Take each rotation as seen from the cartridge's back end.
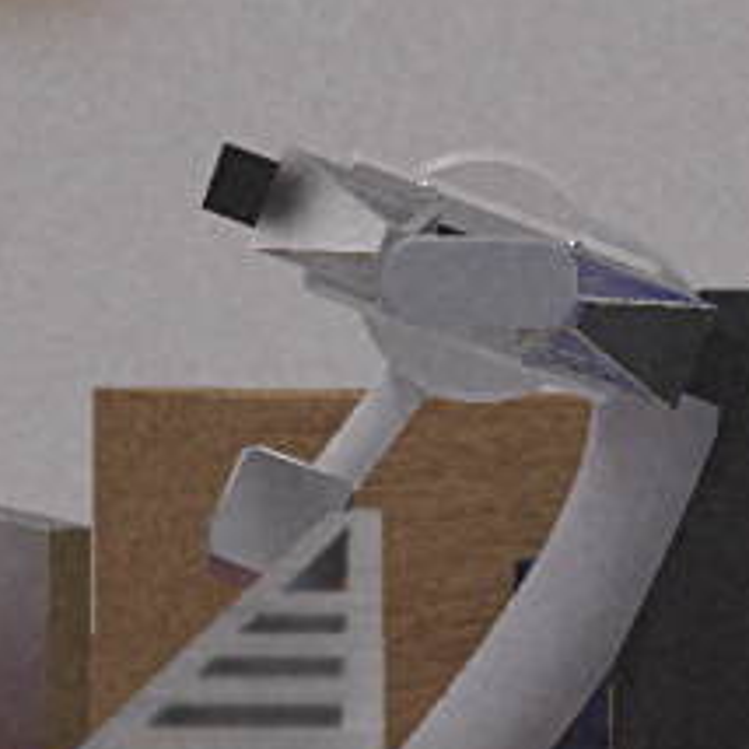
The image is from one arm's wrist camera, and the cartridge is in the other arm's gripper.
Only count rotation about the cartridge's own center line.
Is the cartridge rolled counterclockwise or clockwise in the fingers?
Clockwise
